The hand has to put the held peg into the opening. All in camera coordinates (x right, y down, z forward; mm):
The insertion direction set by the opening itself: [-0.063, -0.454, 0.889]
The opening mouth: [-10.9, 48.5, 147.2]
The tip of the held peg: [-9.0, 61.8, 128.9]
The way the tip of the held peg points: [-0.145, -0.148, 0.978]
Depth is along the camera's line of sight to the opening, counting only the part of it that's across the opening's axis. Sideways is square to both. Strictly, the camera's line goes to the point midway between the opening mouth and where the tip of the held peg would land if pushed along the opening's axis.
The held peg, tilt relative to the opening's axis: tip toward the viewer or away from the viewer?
Away
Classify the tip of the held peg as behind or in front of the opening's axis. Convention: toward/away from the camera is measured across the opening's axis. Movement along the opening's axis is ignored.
Behind
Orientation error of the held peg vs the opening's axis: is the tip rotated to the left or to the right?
Left
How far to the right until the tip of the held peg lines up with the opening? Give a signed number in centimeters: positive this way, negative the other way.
-0.06
